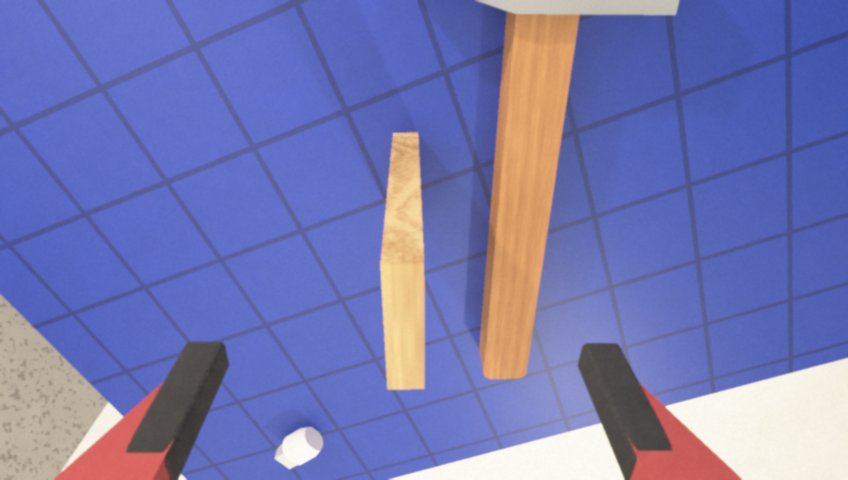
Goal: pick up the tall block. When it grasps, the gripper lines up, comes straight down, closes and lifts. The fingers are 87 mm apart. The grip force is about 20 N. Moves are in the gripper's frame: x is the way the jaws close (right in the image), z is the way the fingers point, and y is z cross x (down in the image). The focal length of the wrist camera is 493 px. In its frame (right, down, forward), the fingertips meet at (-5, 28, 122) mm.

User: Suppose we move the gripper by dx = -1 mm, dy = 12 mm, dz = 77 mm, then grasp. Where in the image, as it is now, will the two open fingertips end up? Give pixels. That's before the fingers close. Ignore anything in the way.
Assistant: (293, 240) and (513, 242)

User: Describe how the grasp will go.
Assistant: It's held firmly, and lifts cleanly.

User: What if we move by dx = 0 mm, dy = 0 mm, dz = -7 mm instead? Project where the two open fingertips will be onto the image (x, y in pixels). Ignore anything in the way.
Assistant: (218, 375) and (588, 375)

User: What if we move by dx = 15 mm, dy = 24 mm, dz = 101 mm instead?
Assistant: (343, 237) and (535, 239)
